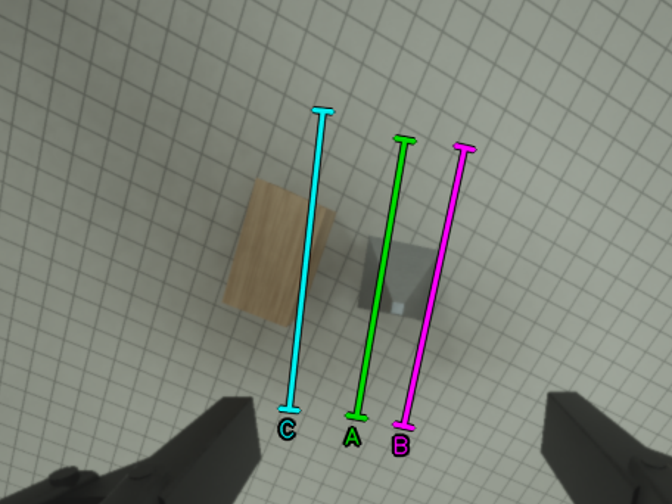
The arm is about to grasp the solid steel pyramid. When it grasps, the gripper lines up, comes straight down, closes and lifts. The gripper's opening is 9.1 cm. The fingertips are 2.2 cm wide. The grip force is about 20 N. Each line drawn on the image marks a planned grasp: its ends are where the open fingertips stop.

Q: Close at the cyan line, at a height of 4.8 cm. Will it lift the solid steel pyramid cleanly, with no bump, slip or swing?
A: No
